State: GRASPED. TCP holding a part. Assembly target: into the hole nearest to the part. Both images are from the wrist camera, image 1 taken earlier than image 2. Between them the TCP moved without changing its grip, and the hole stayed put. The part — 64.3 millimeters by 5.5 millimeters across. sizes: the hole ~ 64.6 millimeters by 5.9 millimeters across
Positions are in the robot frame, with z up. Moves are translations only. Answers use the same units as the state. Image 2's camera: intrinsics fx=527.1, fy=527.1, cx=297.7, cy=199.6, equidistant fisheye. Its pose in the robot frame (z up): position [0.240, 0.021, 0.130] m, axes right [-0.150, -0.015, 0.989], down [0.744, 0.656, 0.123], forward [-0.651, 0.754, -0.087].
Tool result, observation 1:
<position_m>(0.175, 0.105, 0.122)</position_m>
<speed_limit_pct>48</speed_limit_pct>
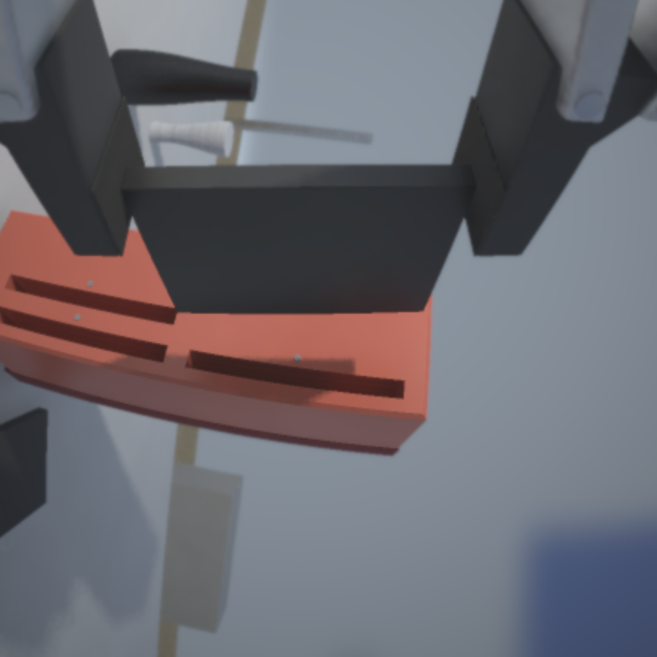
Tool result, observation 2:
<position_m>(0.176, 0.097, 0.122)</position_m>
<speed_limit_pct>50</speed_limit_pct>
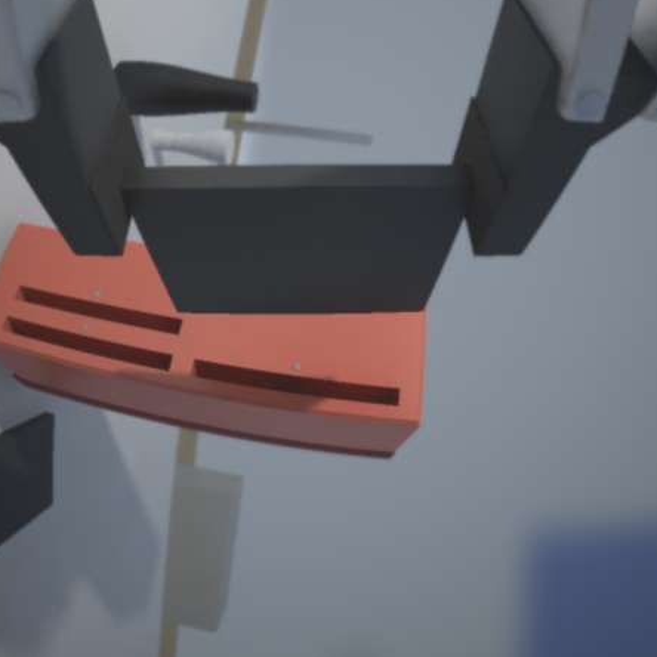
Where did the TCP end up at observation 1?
(0.175, 0.105, 0.122)

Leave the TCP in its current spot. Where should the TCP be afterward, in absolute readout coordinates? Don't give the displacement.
(0.176, 0.097, 0.122)

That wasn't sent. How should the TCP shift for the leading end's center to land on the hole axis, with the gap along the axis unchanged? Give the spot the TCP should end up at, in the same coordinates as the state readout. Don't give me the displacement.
(0.188, 0.098, 0.122)
